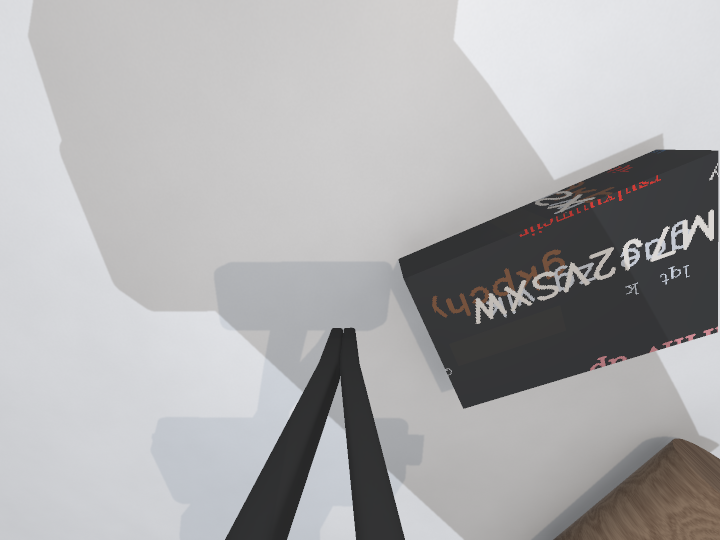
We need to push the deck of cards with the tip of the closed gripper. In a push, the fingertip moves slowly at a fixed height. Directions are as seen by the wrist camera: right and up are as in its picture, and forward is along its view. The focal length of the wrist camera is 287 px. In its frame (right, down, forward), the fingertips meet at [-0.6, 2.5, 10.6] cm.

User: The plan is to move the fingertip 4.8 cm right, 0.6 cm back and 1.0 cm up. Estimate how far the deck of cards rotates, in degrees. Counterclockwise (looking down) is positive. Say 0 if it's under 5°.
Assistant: 0

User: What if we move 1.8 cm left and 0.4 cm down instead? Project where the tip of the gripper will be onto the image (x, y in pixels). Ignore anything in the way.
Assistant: [295, 349]

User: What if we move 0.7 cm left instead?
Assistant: [323, 339]
